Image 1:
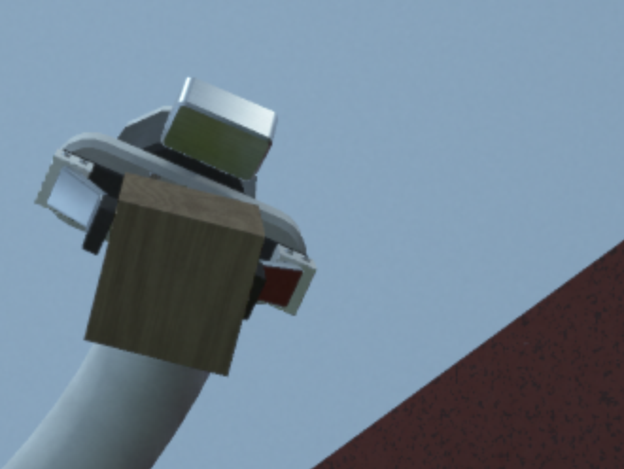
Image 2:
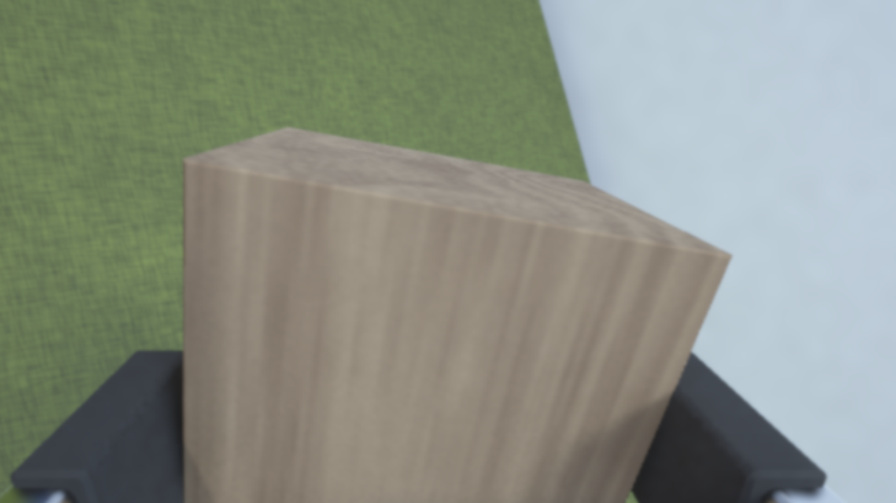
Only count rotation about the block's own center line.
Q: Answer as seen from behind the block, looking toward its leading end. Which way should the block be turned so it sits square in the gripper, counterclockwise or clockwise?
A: Counterclockwise

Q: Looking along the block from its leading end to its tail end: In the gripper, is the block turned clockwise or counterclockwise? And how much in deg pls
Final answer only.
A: Counterclockwise, 10°

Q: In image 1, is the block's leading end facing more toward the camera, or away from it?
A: Toward

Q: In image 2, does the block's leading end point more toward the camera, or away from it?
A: Away

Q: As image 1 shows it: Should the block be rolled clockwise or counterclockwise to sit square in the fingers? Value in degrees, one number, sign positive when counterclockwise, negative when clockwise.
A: -10

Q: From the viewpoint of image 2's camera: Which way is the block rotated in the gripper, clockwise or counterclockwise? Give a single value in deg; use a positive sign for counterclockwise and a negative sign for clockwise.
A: -10
